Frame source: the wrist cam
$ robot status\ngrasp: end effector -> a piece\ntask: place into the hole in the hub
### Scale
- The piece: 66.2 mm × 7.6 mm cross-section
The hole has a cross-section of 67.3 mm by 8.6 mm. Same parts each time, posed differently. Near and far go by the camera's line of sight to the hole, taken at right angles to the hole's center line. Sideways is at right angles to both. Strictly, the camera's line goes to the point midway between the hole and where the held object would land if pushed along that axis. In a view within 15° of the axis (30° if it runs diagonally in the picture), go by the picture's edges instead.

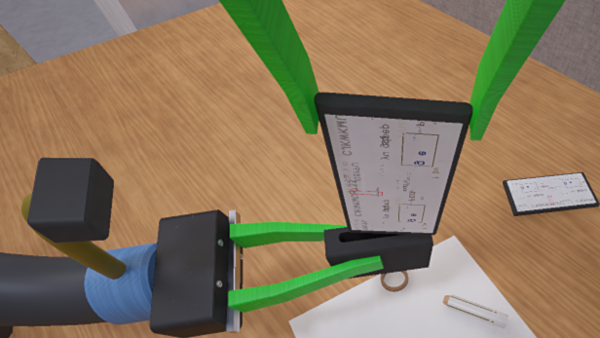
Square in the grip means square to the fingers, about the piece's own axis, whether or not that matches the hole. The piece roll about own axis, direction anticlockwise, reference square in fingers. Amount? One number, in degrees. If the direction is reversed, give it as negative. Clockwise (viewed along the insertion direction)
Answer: 0
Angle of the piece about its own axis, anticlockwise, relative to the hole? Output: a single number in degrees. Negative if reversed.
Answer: -9
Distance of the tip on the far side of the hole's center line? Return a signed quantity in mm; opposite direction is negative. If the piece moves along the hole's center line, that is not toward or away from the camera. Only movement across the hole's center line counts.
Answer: -4.3

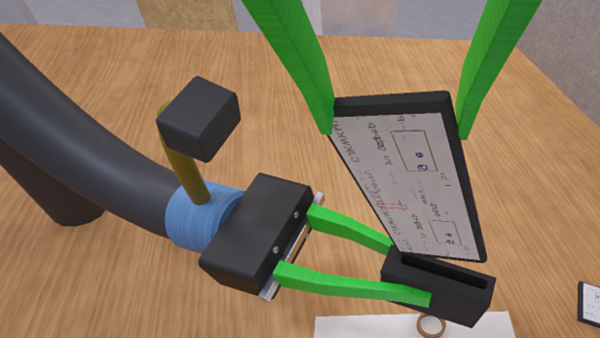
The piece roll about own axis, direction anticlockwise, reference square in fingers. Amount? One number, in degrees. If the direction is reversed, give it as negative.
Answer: -17
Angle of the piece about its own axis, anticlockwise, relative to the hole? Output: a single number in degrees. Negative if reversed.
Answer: 1
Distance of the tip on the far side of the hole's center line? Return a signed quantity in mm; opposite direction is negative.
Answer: 4.9

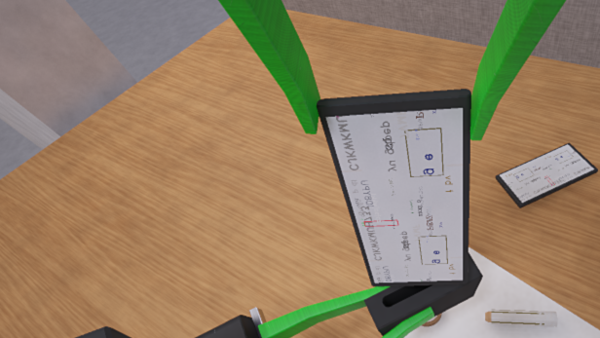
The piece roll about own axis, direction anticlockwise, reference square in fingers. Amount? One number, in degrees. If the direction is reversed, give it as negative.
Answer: -2
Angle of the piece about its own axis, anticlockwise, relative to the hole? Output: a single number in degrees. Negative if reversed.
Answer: -28
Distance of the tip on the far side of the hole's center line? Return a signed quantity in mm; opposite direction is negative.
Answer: -2.1

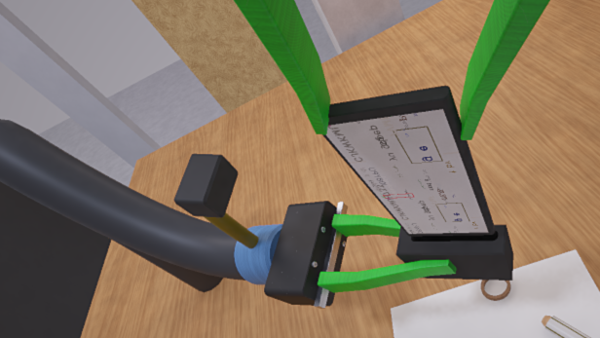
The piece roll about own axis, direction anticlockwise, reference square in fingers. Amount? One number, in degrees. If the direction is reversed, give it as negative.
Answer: -8
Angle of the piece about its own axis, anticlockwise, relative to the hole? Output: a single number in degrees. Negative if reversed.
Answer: 0
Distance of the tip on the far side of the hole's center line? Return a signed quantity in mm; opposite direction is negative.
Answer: 0.2

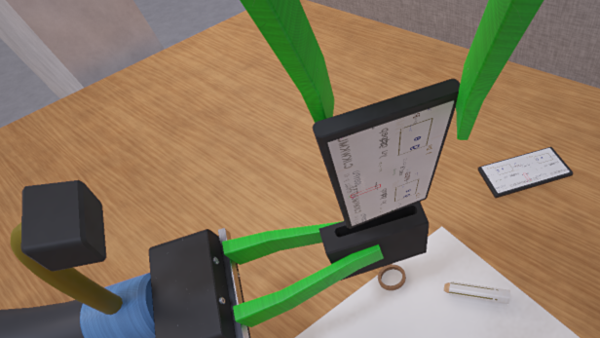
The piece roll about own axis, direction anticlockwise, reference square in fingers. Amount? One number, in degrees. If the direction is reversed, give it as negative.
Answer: 25
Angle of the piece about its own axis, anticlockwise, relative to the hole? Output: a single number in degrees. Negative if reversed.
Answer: 5
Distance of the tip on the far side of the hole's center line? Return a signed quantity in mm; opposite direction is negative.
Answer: 1.2
